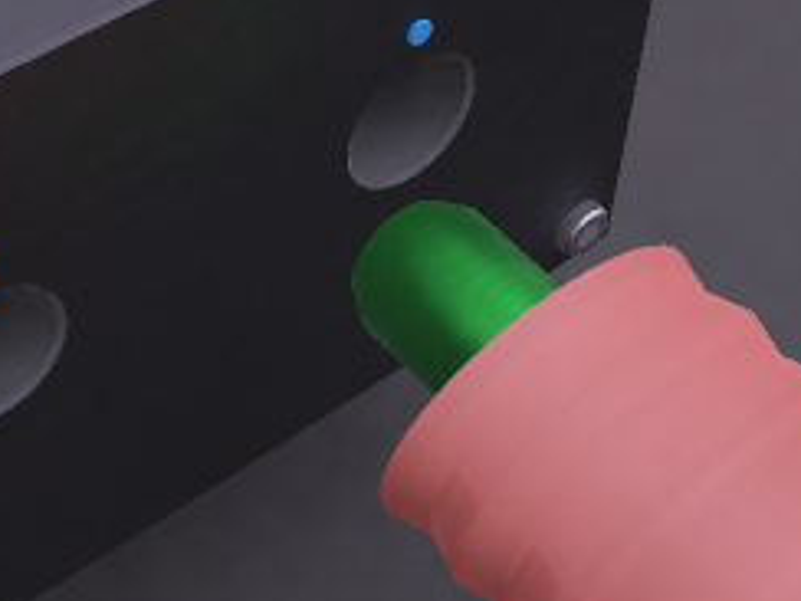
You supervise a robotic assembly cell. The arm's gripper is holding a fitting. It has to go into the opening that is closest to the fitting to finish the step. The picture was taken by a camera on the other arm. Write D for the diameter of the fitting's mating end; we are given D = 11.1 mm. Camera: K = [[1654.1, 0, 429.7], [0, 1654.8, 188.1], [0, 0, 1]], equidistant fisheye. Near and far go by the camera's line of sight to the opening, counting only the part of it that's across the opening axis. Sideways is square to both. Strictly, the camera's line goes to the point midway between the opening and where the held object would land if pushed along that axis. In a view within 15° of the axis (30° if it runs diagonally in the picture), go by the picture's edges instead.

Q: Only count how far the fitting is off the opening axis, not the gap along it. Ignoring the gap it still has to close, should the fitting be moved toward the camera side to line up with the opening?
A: No
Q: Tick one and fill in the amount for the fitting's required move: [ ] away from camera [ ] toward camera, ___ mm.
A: Away from camera, 7.8 mm
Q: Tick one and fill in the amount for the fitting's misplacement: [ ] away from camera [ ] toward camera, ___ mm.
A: Toward camera, 7.8 mm
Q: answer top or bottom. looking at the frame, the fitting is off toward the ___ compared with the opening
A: bottom
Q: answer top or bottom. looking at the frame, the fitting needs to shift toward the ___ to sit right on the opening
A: top
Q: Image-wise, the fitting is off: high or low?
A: Low
